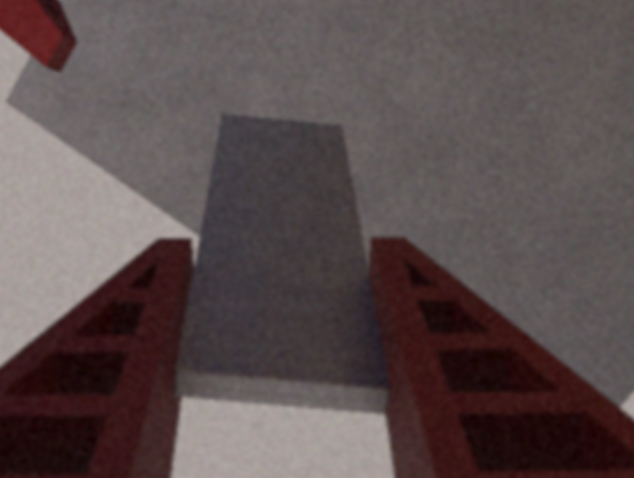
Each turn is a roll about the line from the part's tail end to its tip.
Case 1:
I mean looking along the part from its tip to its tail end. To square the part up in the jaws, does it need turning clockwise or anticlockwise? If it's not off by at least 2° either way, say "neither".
clockwise
